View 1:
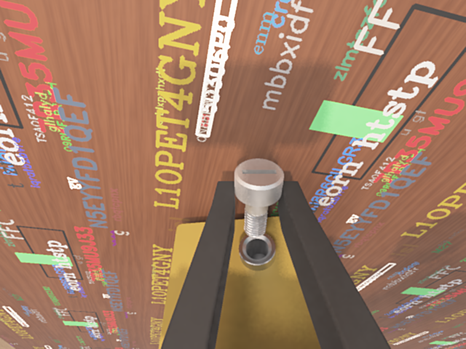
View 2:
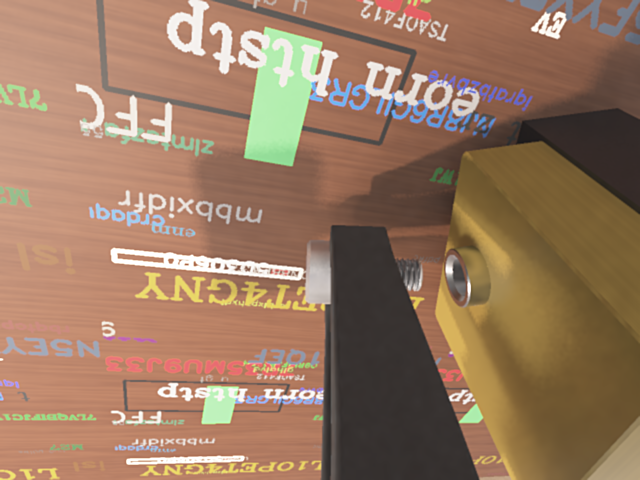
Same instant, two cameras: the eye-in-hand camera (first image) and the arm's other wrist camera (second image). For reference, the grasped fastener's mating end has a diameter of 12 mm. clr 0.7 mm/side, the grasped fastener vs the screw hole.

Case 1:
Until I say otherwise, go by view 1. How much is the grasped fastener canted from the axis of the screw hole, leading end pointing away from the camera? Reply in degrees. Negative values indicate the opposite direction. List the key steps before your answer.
Leading end at [254, 229]
30 mm back along its center line: [257, 189]
If it were straight, that would be at [250, 195]
The difference has a component of 6.1 px farther from the camera
At about 1.61 px/mm, that's 6.1 / 1.61 = 3.8 mm
Its back end leans asin(3.8 / 30) = 7° that way, so its leading end points closer to the camera
So: -7
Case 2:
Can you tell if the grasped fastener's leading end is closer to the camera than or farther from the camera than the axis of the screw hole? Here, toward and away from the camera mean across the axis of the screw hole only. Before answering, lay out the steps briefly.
View 1: leading end at [254, 229], screw hole at [256, 247]
View 2: leading end at [418, 274], screw hole at [455, 278]
Let g be the gap along the axis, d the offset away from view 1's camera, and s the offset to the right in view 1
s ≈ 0.1 mm
In view 1 it looks 9.6 mm out along the axis: 0.48 g + 0.88 d = 9.6
In view 2 it looks 12.4 mm out along the axis: 0.93 g + 0.25 d - 0.26 s = 12.4
Solving: g = 12.2 mm, d = 4.2 mm
So: farther
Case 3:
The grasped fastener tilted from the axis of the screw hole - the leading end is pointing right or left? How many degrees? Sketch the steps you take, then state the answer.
Leading end at [254, 229]
30 mm back along its center line: [257, 189]
If it were straight, that would be at [250, 195]
The difference has a component of 8.1 px right
At about 2.09 px/mm, that's 8.1 / 2.09 = 3.9 mm
Its back end leans asin(3.9 / 30) = 7° that way, so its leading end points left
So: left, 7 degrees
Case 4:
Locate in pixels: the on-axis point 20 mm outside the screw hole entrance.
[254, 228]
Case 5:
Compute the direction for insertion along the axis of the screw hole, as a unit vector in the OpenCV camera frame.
[0.12, 0.68, 0.72]
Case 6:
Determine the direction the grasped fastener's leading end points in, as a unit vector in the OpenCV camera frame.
[0.00, 0.77, 0.63]
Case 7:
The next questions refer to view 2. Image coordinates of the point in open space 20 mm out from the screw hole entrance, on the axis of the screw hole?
[400, 286]
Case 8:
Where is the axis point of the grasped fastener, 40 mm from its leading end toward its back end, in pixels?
[308, 271]
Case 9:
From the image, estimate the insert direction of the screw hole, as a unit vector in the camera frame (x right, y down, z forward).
[0.99, -0.14, 0.05]
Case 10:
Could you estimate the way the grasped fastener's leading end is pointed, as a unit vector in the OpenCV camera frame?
[1.00, 0.04, 0.03]
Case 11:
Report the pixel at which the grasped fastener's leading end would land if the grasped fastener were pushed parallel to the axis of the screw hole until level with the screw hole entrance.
[450, 270]
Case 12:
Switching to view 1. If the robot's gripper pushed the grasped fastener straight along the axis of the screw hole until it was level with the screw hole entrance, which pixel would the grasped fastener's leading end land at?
[256, 240]
